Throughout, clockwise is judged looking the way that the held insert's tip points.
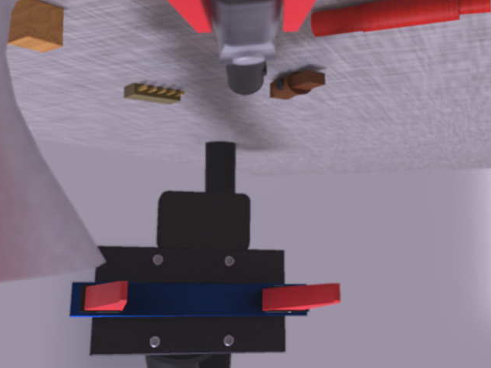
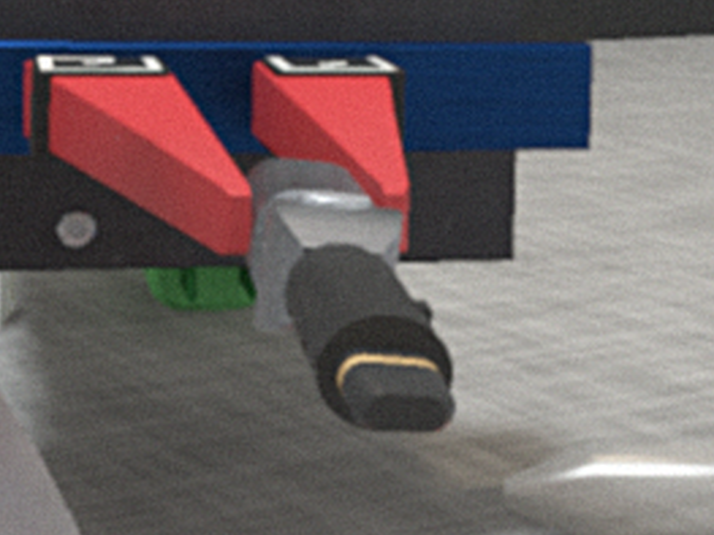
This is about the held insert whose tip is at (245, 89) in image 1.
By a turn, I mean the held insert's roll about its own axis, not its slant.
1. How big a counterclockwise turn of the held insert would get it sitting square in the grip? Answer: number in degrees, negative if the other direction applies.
-6
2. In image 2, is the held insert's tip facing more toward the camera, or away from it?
toward
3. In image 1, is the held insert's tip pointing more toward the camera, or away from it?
away
